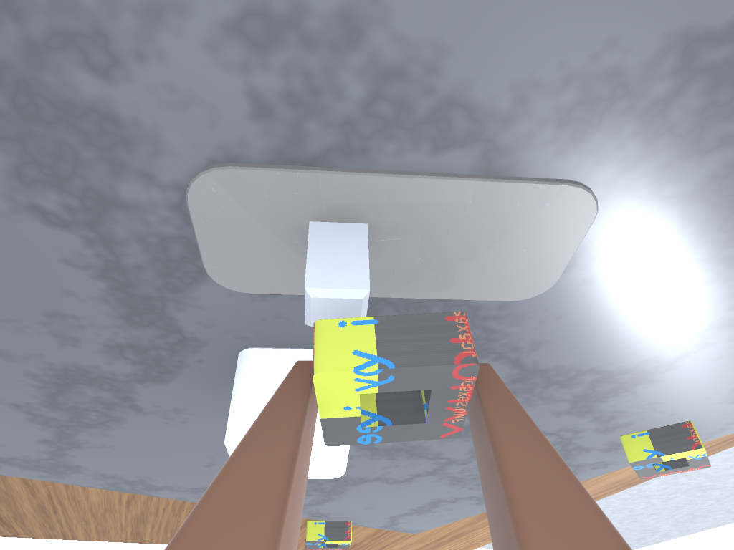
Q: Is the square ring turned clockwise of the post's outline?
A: No.

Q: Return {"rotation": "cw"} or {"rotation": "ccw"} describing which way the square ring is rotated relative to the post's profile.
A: {"rotation": "ccw"}

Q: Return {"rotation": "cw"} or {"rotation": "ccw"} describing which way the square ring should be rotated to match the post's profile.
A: {"rotation": "cw"}

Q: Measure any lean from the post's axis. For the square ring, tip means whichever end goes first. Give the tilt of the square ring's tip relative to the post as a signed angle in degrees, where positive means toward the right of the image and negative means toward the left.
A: -2.2°

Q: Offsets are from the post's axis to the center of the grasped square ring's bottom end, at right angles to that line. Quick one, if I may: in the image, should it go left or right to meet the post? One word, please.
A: left

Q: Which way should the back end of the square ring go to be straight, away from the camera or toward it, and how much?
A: Away from the camera, 3.9 degrees.

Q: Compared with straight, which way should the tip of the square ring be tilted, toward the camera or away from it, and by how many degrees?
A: Toward the camera, 3.9°

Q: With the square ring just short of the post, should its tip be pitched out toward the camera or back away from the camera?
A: Out toward the camera

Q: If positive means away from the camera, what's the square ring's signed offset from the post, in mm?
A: +10 mm

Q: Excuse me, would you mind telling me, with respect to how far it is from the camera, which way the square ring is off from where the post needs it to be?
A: Too far from the camera

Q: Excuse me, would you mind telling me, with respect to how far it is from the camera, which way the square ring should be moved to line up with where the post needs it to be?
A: Nearer the camera
